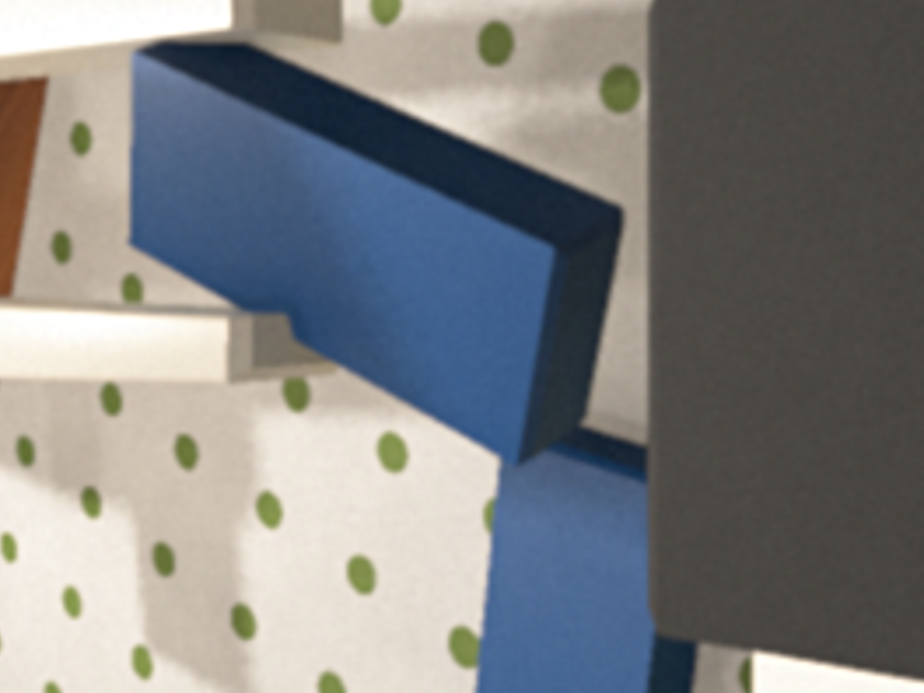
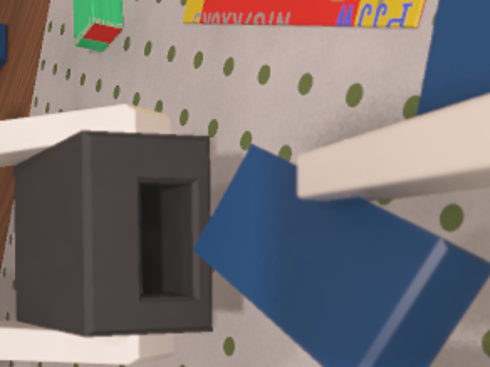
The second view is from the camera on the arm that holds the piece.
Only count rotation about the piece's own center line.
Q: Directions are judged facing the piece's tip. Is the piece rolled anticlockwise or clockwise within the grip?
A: Anticlockwise

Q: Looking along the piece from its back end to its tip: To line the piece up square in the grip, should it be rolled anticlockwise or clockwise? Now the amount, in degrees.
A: Anticlockwise, 21.8 degrees

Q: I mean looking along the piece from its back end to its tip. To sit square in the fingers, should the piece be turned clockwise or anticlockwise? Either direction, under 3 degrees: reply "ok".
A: Anticlockwise

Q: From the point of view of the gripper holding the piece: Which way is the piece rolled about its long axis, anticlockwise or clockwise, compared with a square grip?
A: Clockwise
